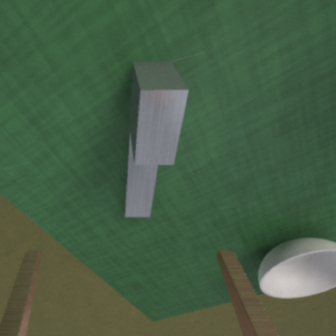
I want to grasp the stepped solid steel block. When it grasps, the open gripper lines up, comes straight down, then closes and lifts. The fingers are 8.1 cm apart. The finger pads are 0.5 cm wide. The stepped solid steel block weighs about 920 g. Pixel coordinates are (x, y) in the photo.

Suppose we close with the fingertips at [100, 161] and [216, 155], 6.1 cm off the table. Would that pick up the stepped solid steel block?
No.
